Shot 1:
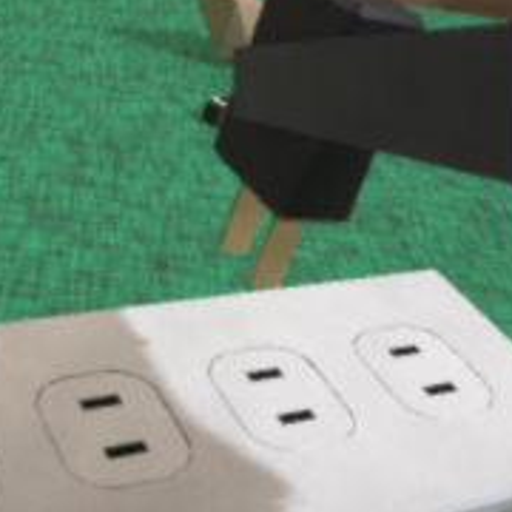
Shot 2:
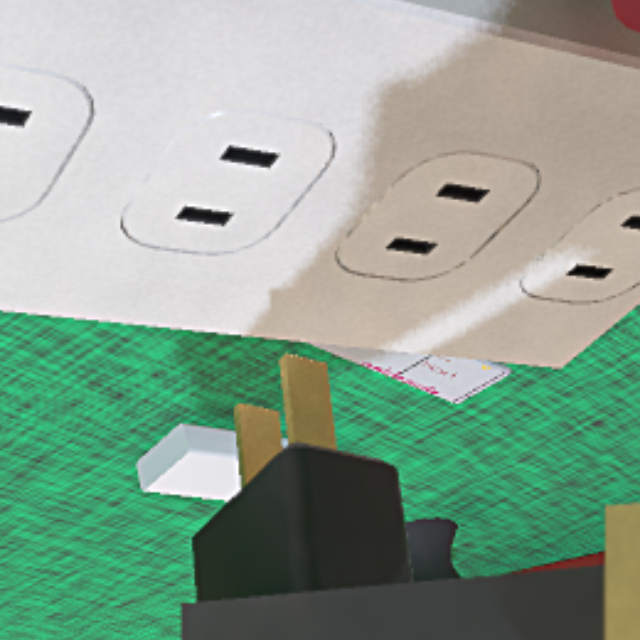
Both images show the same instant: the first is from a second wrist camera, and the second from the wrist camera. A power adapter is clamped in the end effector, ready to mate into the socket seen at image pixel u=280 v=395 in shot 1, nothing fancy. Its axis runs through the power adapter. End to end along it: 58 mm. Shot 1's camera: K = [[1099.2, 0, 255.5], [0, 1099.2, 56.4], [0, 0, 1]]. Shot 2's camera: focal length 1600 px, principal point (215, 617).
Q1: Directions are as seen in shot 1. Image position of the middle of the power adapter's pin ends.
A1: (246, 267)

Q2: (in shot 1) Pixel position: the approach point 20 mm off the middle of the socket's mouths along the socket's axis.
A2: (302, 308)

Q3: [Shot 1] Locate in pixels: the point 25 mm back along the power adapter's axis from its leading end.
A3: (290, 150)

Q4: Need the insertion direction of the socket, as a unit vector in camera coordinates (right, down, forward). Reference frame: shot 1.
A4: [-0.20, 0.92, 0.34]

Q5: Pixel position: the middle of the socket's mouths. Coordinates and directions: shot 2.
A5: (226, 187)

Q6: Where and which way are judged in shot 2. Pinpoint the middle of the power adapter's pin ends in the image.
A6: (278, 384)

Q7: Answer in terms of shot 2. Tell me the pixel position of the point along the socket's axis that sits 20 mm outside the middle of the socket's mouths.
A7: (258, 317)

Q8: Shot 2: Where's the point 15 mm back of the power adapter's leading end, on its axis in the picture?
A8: (289, 482)

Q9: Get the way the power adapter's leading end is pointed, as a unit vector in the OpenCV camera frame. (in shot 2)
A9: [-0.07, -0.91, 0.41]

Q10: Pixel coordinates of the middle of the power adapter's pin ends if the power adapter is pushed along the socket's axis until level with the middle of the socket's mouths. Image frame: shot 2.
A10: (242, 237)

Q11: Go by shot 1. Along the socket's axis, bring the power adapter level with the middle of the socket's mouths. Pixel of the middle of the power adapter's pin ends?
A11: (223, 369)

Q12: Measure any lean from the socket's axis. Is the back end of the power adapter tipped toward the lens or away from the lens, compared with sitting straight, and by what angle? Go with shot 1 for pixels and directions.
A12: Away from the lens, 5°

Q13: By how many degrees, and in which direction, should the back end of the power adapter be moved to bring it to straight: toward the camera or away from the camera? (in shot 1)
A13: 5°, toward the camera

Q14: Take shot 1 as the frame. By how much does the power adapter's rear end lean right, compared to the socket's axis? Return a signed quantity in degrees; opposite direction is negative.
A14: 7

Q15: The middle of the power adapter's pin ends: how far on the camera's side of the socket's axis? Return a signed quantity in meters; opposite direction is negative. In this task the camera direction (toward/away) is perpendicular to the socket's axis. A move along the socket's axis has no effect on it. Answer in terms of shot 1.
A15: -0.0031

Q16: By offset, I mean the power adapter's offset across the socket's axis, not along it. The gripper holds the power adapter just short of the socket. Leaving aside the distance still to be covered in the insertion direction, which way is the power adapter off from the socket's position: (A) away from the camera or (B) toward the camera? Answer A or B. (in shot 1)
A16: A

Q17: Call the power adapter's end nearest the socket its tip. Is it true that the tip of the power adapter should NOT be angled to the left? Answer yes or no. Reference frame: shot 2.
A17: no

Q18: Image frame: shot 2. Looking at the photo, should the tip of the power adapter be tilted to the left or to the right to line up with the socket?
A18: To the left.
